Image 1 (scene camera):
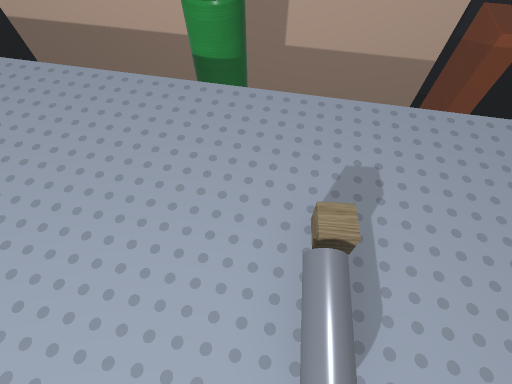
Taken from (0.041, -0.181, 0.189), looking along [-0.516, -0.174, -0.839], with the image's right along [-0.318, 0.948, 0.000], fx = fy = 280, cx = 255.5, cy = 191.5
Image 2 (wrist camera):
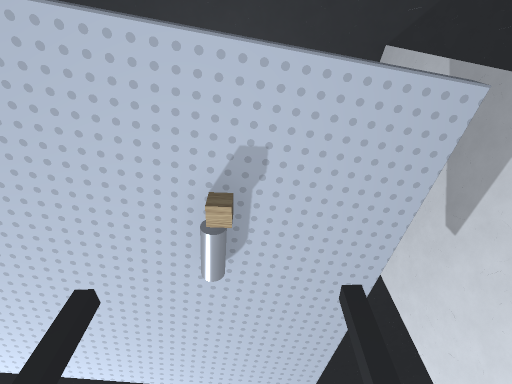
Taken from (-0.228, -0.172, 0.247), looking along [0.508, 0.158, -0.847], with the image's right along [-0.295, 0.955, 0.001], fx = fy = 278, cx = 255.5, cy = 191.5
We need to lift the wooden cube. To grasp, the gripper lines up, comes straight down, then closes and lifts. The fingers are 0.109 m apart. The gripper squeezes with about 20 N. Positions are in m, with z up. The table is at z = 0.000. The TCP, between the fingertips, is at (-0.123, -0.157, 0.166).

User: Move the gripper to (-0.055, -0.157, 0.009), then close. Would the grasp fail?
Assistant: No.

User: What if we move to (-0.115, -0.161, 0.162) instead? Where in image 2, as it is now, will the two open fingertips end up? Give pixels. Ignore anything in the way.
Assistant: (93, 296) and (323, 292)
